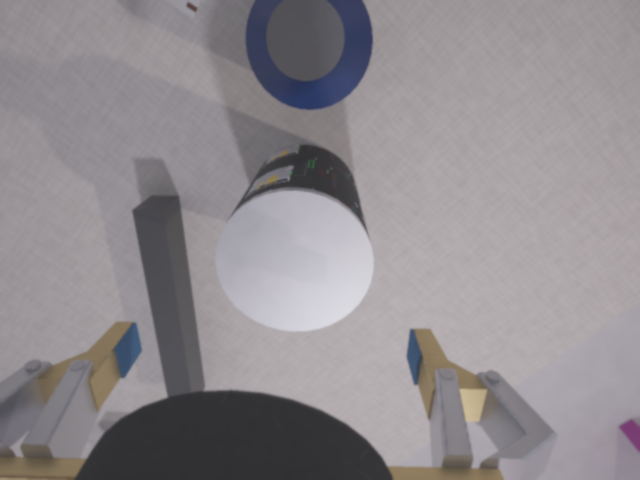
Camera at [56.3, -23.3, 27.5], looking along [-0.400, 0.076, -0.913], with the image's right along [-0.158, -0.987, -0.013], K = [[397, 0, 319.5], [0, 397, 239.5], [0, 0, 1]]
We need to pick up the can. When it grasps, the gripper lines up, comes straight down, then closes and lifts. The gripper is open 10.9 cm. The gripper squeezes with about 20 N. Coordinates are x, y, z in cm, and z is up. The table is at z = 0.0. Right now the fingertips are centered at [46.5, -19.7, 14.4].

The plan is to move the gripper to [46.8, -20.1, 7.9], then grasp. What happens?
It's held firmly, and lifts cleanly.

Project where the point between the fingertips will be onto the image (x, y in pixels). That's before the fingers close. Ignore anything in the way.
[293, 258]

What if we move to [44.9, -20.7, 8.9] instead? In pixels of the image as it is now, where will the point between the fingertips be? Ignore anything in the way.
[309, 295]
